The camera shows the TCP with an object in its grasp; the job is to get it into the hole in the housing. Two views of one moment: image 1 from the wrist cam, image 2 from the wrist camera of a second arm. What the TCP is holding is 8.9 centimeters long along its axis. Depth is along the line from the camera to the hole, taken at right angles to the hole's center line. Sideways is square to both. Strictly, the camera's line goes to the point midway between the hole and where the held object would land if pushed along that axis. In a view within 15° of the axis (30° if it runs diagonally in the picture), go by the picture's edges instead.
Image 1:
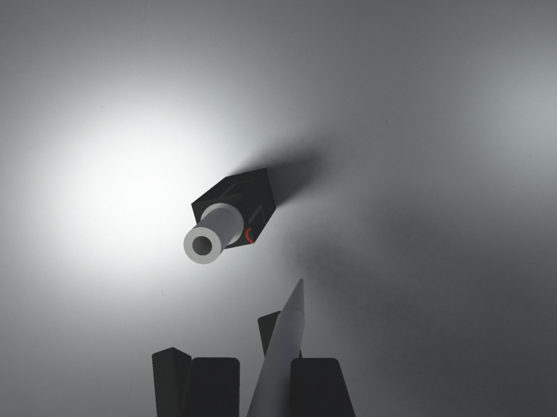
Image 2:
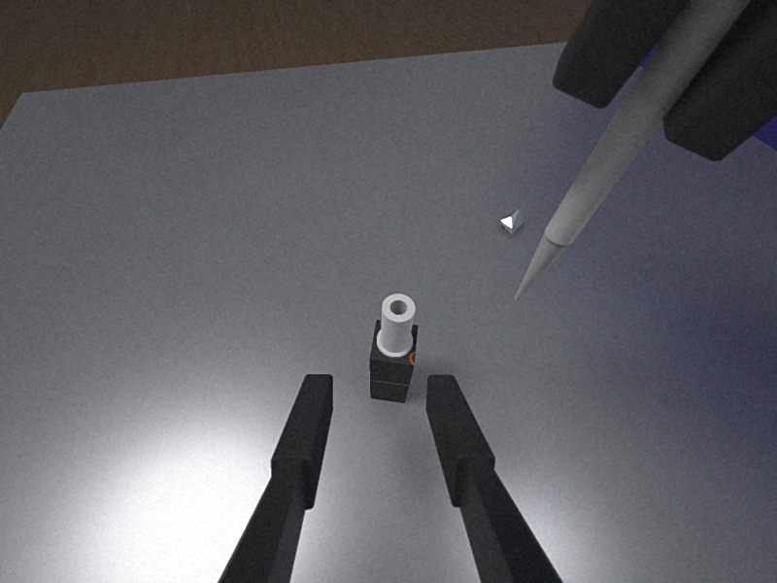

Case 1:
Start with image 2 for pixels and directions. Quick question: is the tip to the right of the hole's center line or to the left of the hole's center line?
Right
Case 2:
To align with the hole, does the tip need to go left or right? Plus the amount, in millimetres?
Left, 40.2 mm
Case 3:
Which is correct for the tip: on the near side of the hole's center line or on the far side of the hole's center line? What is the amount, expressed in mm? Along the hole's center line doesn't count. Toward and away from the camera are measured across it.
Near side, 0.3 mm
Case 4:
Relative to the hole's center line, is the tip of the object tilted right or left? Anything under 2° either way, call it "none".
none
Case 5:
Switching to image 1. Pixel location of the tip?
(301, 280)
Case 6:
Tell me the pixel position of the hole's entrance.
(202, 245)
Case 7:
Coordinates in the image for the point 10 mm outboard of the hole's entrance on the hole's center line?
(194, 254)
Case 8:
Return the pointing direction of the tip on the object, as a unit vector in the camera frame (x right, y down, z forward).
[0.13, -0.24, 0.96]
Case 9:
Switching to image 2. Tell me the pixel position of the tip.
(516, 298)
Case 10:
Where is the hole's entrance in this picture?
(398, 307)
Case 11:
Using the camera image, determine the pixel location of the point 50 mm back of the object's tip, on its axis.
(602, 170)
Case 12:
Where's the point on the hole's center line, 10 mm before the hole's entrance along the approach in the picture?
(400, 294)
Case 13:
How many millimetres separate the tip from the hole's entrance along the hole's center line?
30.7 mm
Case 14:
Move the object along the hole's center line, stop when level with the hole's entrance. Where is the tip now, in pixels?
(490, 340)
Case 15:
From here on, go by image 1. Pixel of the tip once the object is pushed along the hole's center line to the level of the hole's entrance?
(310, 250)
